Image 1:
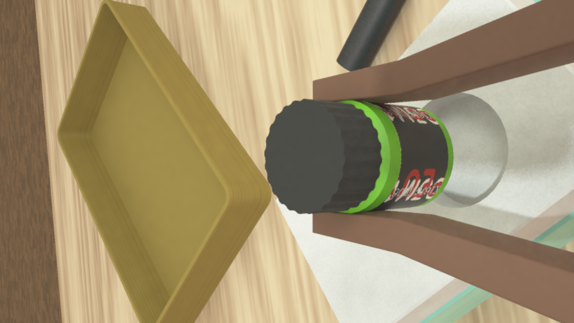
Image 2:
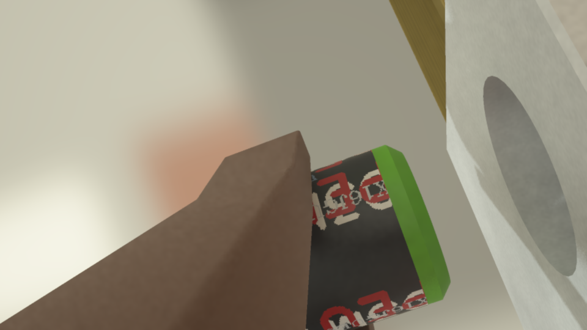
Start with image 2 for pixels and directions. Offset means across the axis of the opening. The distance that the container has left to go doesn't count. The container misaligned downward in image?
Yes
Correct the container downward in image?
No
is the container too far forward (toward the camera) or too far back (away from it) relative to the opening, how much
too far back, 2 mm
